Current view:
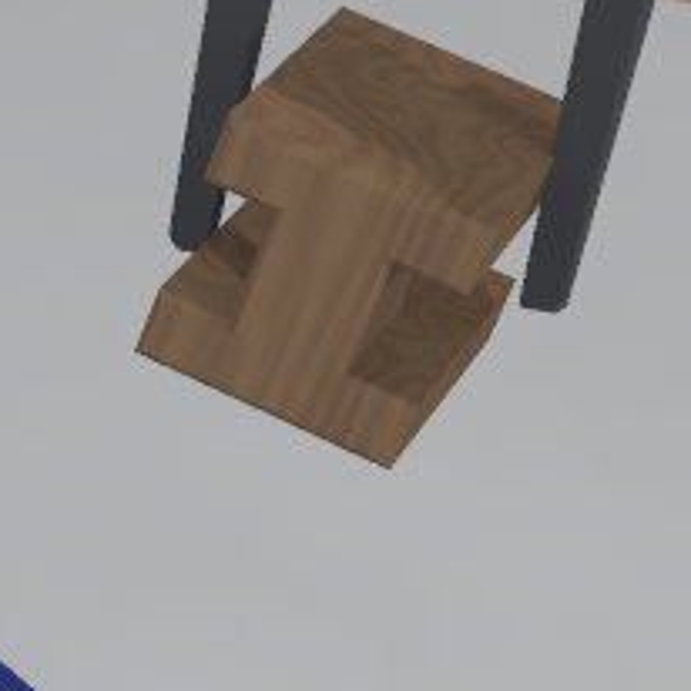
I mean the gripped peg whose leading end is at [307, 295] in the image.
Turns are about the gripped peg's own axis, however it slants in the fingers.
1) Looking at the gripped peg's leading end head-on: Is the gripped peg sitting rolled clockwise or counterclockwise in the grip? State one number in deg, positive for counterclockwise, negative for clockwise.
-16
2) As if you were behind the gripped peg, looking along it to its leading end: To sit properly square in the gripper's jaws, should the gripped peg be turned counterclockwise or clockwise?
clockwise
